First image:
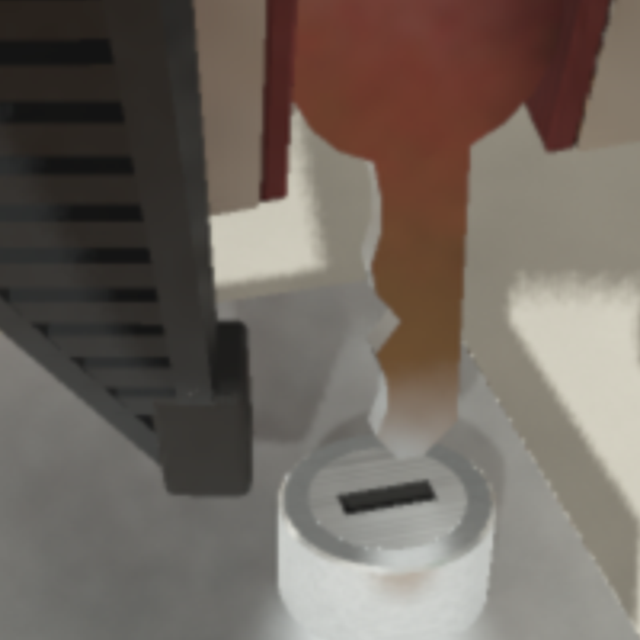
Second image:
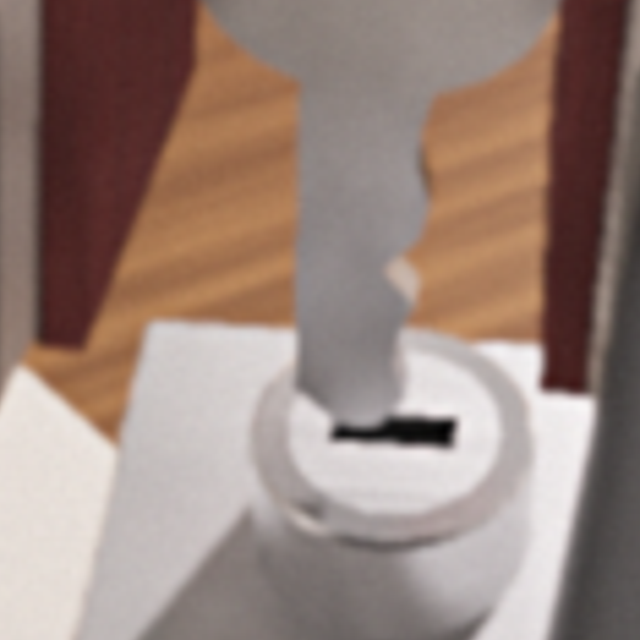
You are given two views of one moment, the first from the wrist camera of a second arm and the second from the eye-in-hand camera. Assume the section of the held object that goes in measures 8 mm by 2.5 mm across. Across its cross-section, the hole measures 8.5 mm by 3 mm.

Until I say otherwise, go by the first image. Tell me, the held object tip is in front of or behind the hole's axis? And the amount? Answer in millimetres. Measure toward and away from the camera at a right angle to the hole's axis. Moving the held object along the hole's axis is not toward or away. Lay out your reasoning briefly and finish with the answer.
The first image: lower end at [407, 447], hole at [386, 497]
The second image: lower end at [357, 411], hole at [394, 429]
Let g be the gap along the axis, d the offset away from the first image's camera, and s the offset to the right in the first image
s ≈ 1.5 mm
In the first image it looks 4.4 mm out along the axis: 0.77 g + 0.63 d = 4.4
In the second image it looks 1.2 mm out along the axis: 0.65 g - 0.69 d + 0.31 s = 1.2
Solving: g = 3.7 mm, d = 2.4 mm
Answer: 2.4 mm behind
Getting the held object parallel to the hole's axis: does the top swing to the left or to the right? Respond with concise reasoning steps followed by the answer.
Lower end at [407, 447]
30 mm back along its center line: [415, 132]
If it were straight, that would be at [427, 129]
The difference has a component of 12.1 px to the left
At about 13.43 px/mm, that's 12.1 / 13.43 = 0.9 mm
Its top leans asin(0.9 / 30) = 2° that way, so its lower end points to the right
Answer: Right
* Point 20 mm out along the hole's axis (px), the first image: [397, 303]
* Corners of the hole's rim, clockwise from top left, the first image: [336, 494], [427, 479], [438, 500], [345, 516]
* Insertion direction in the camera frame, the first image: [0.04, 0.74, 0.67]
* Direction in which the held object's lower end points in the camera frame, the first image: [0.07, 0.73, 0.68]
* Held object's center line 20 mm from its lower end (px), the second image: [367, 185]
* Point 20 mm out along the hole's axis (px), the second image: [396, 212]
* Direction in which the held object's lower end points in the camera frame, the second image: [-0.07, 0.76, 0.64]
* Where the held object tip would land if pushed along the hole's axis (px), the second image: [357, 448]
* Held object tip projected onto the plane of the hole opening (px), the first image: [405, 480]
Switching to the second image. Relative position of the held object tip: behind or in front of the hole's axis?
In front
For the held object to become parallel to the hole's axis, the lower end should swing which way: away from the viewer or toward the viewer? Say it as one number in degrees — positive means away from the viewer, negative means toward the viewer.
0
